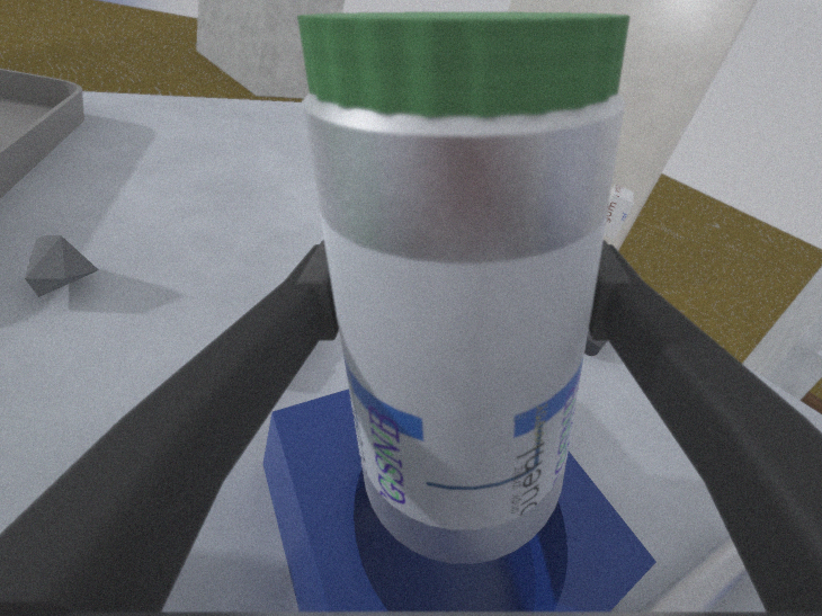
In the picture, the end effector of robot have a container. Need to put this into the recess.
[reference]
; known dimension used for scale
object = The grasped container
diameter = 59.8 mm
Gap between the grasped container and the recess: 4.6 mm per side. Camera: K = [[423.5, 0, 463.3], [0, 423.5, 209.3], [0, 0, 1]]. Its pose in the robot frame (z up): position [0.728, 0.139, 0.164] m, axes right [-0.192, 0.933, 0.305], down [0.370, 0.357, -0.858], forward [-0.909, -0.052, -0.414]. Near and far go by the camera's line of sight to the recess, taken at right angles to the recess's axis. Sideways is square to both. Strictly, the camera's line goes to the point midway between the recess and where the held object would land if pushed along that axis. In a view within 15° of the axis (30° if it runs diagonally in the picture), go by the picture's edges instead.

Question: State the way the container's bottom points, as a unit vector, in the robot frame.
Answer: [-0.06, 0.30, -0.95]
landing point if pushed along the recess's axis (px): (446, 486)
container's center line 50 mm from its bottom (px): (463, 323)

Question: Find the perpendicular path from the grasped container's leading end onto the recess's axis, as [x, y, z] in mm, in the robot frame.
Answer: [3.6, 6.9, 0.0]
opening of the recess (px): (464, 505)

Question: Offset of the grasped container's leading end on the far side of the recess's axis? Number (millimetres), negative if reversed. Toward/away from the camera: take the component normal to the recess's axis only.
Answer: +1.7
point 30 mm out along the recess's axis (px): (496, 446)
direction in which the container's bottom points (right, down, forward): [0.00, 0.90, 0.44]

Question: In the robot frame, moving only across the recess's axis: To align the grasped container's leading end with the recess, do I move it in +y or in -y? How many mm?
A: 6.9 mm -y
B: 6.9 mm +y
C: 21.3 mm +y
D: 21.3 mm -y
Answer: B

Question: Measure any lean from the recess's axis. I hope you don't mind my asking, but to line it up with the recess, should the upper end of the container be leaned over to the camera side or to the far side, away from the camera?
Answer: Far side

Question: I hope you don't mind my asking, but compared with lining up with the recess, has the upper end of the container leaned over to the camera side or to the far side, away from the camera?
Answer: Camera side
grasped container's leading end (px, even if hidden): (463, 451)
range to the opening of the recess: 16.3 cm

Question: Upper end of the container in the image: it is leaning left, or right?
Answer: left

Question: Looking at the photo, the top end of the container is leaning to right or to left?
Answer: left
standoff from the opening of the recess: 18.1 mm

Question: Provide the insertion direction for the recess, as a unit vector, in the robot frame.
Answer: [0.00, 0.00, -1.00]
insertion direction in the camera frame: [-0.31, 0.86, 0.41]
